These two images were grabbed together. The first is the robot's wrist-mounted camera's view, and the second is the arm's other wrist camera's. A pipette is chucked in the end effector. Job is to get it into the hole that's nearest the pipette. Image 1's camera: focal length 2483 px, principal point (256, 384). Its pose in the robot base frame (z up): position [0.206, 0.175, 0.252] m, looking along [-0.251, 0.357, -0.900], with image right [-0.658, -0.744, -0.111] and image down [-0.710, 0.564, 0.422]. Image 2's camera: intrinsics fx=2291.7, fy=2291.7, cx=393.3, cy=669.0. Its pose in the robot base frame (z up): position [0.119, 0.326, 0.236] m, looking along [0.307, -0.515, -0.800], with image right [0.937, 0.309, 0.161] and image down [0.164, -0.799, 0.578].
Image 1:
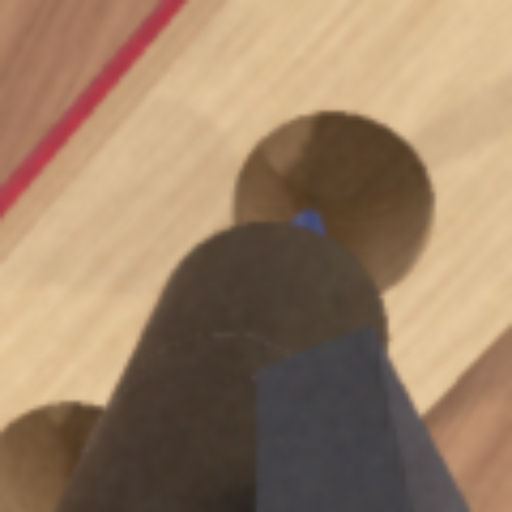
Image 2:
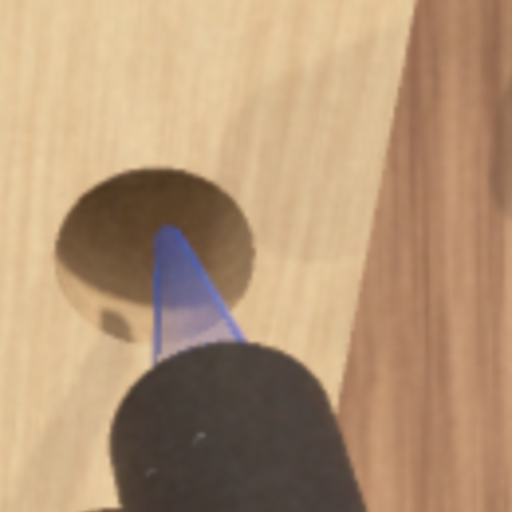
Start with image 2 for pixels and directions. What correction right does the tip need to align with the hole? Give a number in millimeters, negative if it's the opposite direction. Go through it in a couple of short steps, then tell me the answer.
Tip at (168, 237), hole at (155, 258)
Gap along the axis ≈ 0.2 mm
Pushed straight in, it lands at (168, 235)
Its miss has a component of 15.9 px right
Scale that way ≈ 10.98 px/mm
Offset = 15.9 / 10.98 = 1.4 mm
Final answer: -1.4
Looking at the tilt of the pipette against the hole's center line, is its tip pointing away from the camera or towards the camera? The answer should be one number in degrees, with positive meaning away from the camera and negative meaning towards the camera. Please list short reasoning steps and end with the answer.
Tip at (168, 237)
30 mm back along its center line: (218, 422)
If it were straight, that would be at (195, 419)
The difference has a component of 5.8 px away from the camera
At about 10.3 px/mm, that's 5.8 / 10.3 = 0.6 mm
Its tail end leans asin(0.6 / 30) = 1° that way, so its tip points towards the camera
Final answer: -1
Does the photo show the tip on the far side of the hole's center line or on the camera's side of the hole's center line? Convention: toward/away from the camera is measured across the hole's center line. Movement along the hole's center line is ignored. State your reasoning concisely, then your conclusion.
Image 2: tip at (168, 237), hole at (155, 258)
Image 1: tip at (308, 223), hole at (333, 209)
Let g be the gap along the axis, d the offset away from image 2's camera, and s the offset to the right in image 2
s ≈ 1.5 mm
In image 2 it looks -1.7 mm out along the axis: 0.5 g + 0.87 d - 0.01 s = -1.7
In image 1 it looks 1.4 mm out along the axis: 0.31 g - 0.89 d - 0.34 s = 1.4
Solving: g = 0.2 mm, d = -2.1 mm
Final answer: Camera's side
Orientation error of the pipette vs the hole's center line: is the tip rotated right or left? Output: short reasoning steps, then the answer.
Tip at (168, 237)
30 mm back along its center line: (218, 422)
If it were straight, that would be at (195, 419)
The difference has a component of 22.1 px right
At about 12.34 px/mm, that's 22.1 / 12.34 = 1.8 mm
Its tail end leans asin(1.8 / 30) = 3° that way, so its tip points left
Final answer: Left
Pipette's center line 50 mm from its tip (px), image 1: (246, 411)
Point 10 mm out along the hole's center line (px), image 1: (329, 245)
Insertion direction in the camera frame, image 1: [0.06, -0.37, 0.93]
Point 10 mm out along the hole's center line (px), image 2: (163, 314)
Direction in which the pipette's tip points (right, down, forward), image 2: [-0.21, -0.64, 0.74]
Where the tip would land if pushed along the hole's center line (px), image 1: (308, 222)
